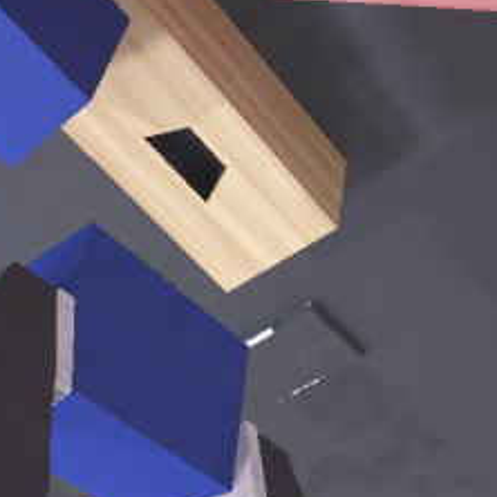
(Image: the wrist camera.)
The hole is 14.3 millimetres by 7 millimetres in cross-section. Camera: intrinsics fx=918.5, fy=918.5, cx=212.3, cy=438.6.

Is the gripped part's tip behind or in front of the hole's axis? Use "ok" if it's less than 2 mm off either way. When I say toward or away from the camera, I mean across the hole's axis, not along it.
ok

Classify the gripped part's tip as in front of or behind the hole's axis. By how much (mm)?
1.0 mm in front

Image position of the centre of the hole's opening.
[191, 159]

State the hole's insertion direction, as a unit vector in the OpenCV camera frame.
[0.17, -0.75, 0.64]

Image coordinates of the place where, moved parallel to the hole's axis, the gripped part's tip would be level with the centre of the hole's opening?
[183, 150]

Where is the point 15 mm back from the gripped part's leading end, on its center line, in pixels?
[120, 369]

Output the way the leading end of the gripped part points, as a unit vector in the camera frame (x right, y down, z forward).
[0.12, -0.84, 0.52]

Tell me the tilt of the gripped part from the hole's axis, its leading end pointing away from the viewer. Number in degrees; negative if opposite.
-7.4

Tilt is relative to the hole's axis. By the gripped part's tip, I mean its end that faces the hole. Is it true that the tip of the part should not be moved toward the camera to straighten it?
Yes

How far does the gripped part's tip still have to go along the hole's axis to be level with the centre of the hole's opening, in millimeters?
29.8 mm

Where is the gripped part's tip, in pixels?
[140, 276]

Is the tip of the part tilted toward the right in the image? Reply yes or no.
no

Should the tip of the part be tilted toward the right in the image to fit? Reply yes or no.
yes

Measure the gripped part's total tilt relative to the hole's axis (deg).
9.2
